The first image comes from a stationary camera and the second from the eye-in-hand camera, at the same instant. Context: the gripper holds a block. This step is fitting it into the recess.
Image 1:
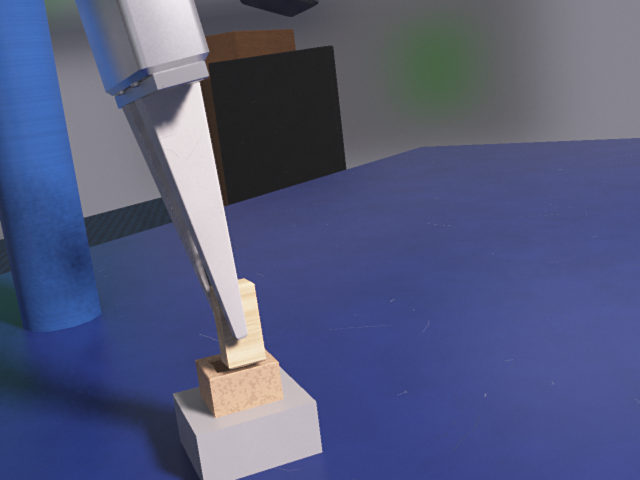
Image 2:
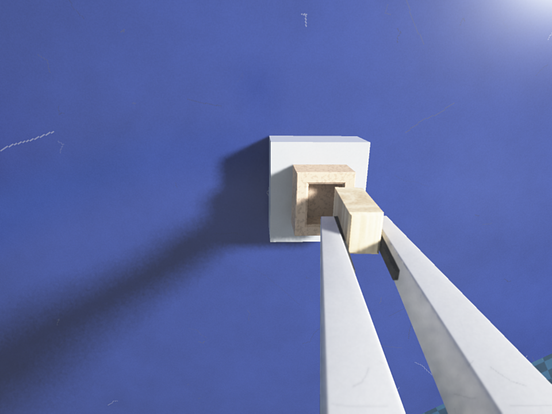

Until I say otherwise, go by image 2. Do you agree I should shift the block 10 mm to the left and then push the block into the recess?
No. Tilt the block's tail end 4 degrees to the right, pivoting on its tip. Then make that move, and slide it straight in.

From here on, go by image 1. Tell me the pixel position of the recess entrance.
(235, 360)

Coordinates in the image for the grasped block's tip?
(244, 362)

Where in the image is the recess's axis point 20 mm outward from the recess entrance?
(229, 317)

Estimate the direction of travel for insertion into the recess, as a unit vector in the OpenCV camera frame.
[0.11, 0.97, 0.22]

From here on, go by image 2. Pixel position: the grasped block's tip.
(346, 204)

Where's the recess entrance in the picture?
(324, 205)

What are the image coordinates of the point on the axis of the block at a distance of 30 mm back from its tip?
(361, 229)

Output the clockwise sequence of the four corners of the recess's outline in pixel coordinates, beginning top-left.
(308, 184), (343, 184), (339, 224), (306, 225)

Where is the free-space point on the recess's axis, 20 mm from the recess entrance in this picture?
(333, 220)

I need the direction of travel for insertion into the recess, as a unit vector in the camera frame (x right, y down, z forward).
[-0.05, -0.32, 0.95]

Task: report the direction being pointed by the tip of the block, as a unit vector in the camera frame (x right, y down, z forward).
[0.01, -0.32, 0.95]

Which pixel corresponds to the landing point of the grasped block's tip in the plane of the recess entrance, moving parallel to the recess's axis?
(345, 202)

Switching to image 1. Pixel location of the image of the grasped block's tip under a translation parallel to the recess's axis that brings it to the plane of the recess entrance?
(244, 366)

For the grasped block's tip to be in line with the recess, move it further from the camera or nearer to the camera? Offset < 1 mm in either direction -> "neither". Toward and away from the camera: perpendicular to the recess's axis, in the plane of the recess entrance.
further
